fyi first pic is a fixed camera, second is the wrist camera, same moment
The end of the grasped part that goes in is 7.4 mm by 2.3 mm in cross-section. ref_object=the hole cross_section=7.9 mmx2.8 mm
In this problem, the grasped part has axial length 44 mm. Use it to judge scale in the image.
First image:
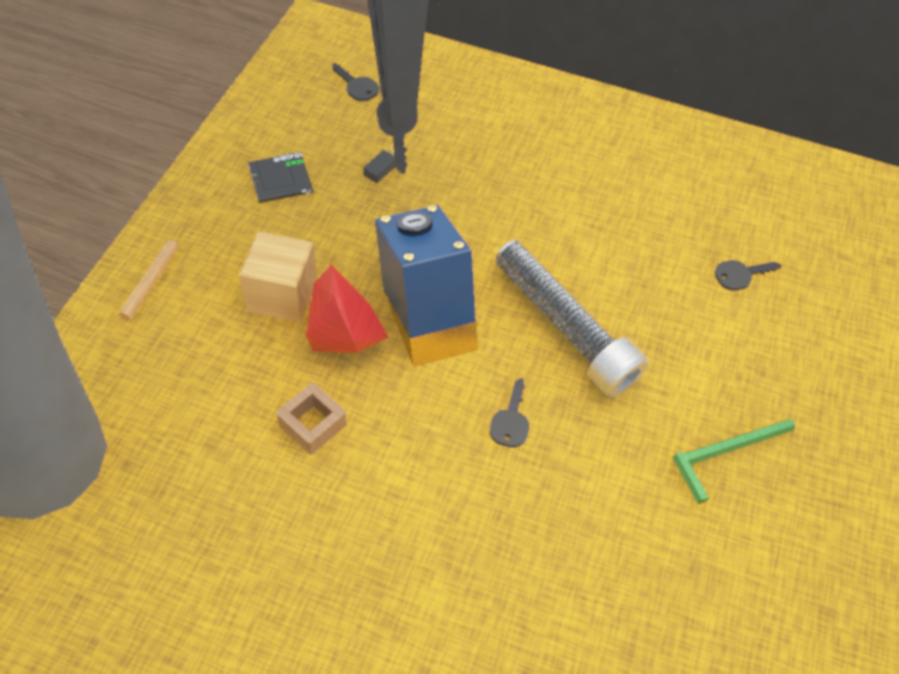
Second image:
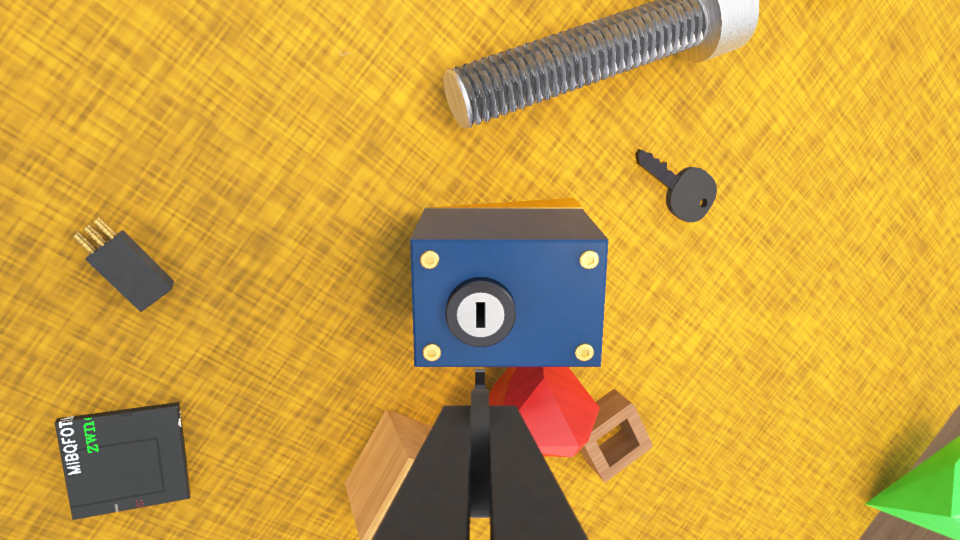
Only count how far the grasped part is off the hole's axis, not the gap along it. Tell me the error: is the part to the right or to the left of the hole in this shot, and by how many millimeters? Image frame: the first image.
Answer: To the left, 3.3 millimeters
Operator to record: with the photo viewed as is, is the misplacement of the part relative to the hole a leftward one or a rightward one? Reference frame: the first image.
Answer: Leftward
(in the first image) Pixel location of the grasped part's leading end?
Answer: (403, 172)
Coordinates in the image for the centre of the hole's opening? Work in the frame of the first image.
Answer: (414, 220)
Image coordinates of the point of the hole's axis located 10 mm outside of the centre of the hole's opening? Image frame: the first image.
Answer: (412, 204)
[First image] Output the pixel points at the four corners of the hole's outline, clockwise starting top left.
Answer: (406, 221), (420, 218), (421, 220), (408, 223)
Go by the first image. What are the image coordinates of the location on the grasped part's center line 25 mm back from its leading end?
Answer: (398, 129)
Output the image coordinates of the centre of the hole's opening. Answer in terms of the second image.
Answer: (480, 315)
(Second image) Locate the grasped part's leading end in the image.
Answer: (479, 373)
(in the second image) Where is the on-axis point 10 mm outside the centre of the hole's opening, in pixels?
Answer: (480, 328)
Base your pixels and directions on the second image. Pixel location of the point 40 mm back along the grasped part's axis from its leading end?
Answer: (479, 472)
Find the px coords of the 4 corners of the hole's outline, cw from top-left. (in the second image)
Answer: (475, 301), (485, 301), (485, 328), (475, 328)
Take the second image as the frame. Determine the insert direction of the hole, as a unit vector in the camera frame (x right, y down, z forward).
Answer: [0.00, -0.28, 0.96]
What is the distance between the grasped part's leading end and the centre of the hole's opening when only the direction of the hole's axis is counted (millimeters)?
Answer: 30.4 mm
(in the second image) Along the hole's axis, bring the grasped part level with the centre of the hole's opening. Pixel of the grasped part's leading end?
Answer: (479, 326)
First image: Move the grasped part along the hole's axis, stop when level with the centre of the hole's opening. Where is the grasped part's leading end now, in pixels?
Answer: (408, 221)
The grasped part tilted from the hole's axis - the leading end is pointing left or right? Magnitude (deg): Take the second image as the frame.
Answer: 0°
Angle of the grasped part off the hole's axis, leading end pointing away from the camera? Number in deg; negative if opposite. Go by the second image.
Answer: 0
